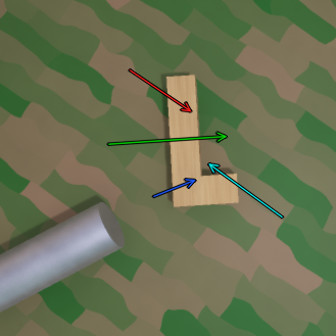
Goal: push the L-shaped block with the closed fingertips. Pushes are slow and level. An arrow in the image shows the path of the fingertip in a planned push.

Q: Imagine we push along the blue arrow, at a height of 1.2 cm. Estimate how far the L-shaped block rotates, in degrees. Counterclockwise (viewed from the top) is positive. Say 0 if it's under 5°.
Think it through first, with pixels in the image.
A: The push goes from [153, 196] to [194, 180].
In the image, it goes mostly right.
The center of mass is at [192, 151].
The push's line passes below the center of mass.
Pushing right, below the center of mass, turns it counterclockwise.
Answer: 20
